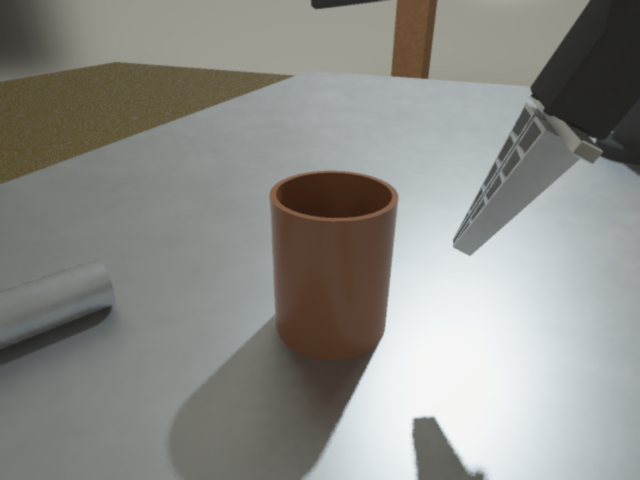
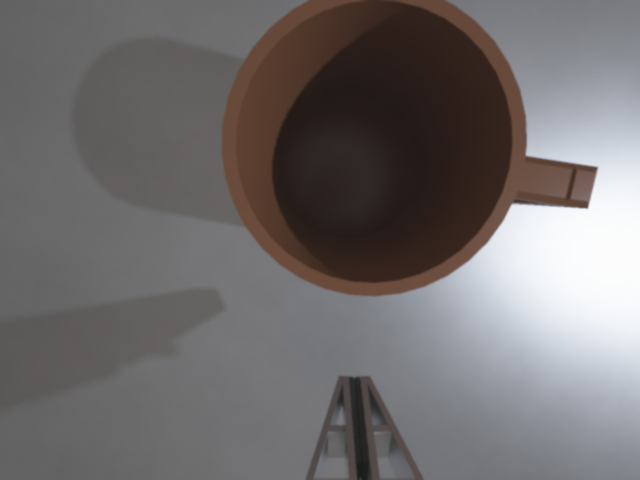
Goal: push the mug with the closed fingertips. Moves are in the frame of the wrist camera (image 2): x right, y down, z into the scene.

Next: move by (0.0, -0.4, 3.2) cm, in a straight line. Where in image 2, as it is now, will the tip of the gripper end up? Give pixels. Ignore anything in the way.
(347, 347)

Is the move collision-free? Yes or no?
Yes

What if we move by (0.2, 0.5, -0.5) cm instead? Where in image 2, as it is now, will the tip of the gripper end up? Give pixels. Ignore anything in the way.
(361, 409)
